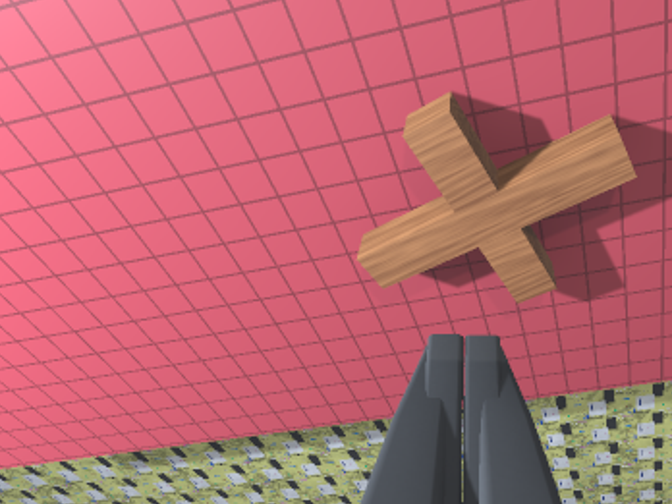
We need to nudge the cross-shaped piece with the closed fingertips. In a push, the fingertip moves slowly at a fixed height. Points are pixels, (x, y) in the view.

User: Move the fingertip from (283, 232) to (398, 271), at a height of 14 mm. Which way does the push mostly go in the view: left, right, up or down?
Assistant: right

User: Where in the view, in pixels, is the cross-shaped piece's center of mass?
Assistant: (487, 208)

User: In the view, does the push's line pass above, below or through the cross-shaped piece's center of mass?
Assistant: Below it

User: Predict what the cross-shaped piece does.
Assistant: It slides, and turns counterclockwise by about 15° (seen from above).
